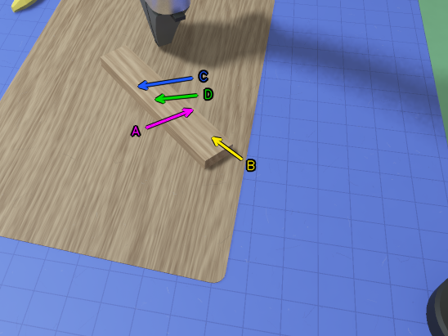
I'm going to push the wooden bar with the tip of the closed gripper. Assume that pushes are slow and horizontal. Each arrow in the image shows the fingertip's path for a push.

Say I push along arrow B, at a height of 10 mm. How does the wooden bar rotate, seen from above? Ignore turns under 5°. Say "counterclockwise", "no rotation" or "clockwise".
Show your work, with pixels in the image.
The push goes from [241, 158] to [213, 138].
In the image, it goes mostly left.
The center of mass is at [161, 101].
The push's line passes through the center of mass.
Pushing left, through the center of mass, slides it with almost no turn.
Answer: no rotation
